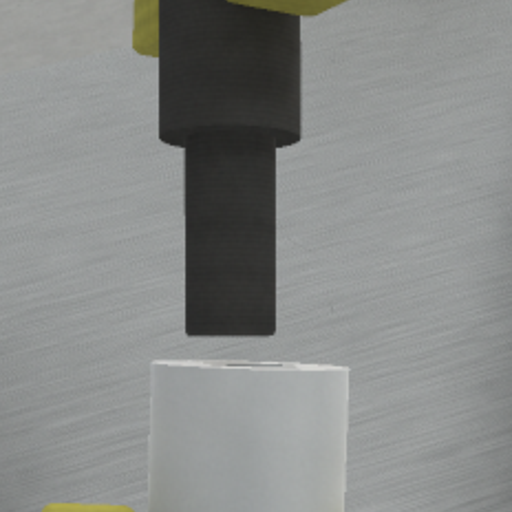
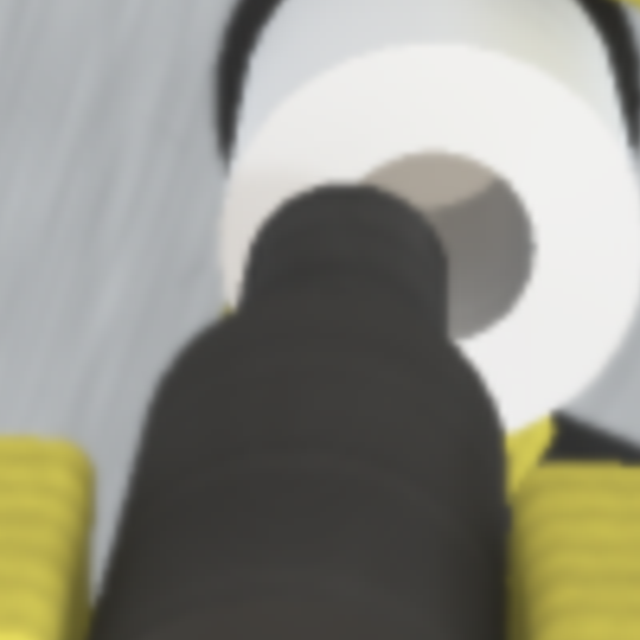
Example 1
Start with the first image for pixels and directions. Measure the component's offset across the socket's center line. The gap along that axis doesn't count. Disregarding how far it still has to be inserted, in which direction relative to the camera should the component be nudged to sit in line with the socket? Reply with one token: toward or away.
toward
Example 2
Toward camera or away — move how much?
2.9 mm toward the camera.
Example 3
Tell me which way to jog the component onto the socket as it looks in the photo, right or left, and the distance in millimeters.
Right, 1.9 millimeters
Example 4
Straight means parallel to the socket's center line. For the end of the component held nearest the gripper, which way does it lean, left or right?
left
